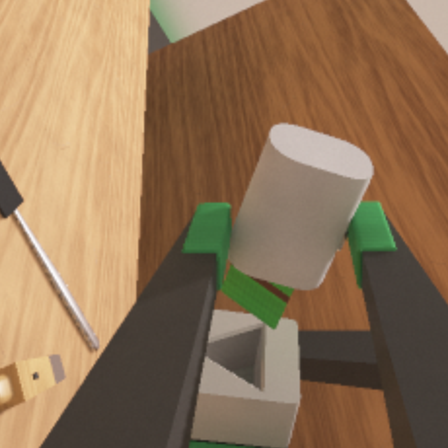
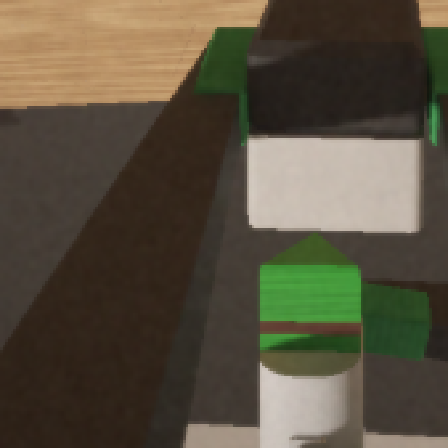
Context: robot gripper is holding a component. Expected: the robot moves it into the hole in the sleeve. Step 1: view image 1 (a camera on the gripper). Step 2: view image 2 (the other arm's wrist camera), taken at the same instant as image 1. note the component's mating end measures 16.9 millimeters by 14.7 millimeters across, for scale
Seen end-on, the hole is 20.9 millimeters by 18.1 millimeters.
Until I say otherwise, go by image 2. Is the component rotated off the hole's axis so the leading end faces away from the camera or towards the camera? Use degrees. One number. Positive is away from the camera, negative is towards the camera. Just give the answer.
9
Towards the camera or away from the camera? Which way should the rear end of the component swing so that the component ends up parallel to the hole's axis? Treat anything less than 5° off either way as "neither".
Away
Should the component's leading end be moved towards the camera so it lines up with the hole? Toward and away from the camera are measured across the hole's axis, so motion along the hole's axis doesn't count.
No
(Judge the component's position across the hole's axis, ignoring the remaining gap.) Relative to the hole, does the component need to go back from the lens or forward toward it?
Back from the lens, 2.2 mm.
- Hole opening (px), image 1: (238, 351)
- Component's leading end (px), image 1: (256, 301)
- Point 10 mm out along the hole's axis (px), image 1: (244, 321)
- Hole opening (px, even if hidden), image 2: (339, 179)
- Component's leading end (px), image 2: (311, 253)
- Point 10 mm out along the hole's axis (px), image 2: (339, 233)
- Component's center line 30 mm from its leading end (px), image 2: (313, 429)
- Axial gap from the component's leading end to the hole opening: 12.4 mm
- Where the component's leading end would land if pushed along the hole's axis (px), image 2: (311, 186)
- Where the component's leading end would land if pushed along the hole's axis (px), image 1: (249, 339)
